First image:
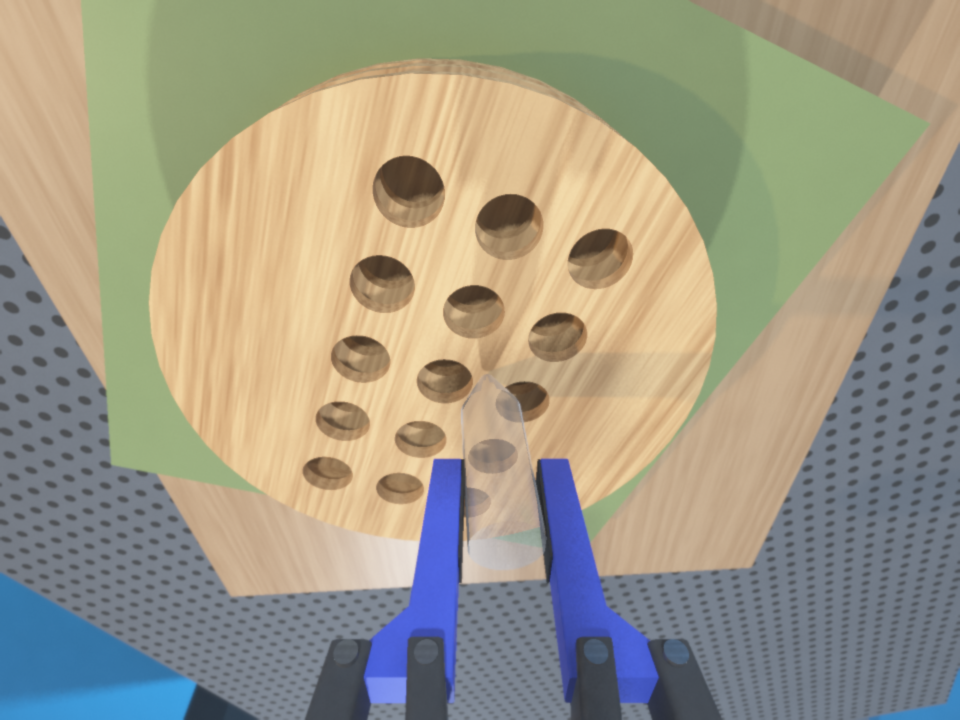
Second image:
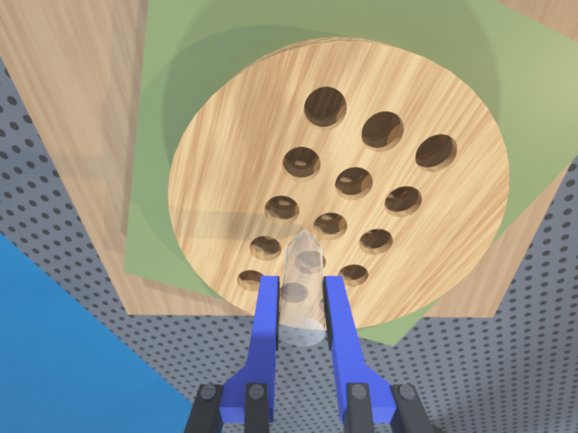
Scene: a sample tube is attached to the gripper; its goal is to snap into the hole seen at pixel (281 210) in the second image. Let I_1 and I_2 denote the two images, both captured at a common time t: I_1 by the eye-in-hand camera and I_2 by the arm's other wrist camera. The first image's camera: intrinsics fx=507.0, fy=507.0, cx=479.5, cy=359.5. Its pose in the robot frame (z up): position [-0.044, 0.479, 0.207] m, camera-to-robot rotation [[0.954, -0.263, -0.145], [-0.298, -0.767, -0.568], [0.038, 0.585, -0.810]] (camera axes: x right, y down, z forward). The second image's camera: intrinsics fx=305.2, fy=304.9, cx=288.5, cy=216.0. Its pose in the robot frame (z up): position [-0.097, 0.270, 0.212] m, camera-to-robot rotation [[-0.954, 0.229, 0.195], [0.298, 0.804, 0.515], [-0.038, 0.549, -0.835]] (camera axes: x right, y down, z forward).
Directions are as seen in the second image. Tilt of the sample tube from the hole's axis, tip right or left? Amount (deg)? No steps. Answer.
1° right

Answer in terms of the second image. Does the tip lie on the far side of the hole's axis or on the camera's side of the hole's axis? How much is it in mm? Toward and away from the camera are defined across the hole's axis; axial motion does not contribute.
12.7 mm to the far side
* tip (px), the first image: [486, 379]
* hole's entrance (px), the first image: [522, 402]
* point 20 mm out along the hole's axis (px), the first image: [528, 441]
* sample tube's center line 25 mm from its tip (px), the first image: [492, 428]
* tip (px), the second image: [304, 232]
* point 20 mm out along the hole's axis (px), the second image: [279, 231]
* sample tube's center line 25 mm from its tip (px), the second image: [303, 261]
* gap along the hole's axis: 2.5 mm
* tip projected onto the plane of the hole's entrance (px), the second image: [304, 230]
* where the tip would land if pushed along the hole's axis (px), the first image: [486, 375]

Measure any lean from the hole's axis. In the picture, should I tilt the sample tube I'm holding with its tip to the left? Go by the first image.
No

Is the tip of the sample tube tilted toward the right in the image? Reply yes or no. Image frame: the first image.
no
